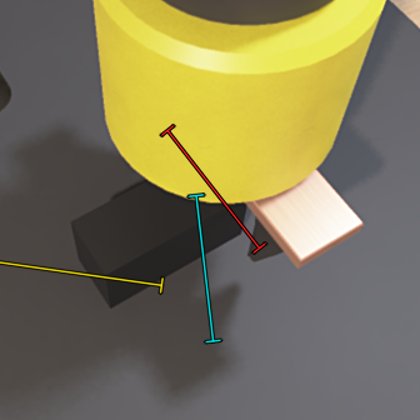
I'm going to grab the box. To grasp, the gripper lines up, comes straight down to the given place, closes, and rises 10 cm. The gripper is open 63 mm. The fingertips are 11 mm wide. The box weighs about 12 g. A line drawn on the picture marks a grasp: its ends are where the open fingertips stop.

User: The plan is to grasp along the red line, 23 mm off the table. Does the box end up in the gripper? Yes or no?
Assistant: Yes
